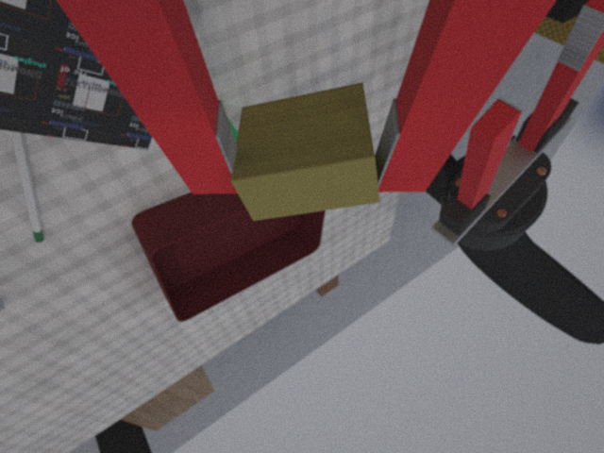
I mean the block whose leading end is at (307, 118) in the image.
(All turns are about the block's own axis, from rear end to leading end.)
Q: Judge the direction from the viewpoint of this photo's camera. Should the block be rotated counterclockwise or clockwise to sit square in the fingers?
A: clockwise
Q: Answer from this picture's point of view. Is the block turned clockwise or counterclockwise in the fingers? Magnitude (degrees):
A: counterclockwise, 12.5 deg
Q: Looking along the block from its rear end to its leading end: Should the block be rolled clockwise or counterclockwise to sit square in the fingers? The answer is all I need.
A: clockwise
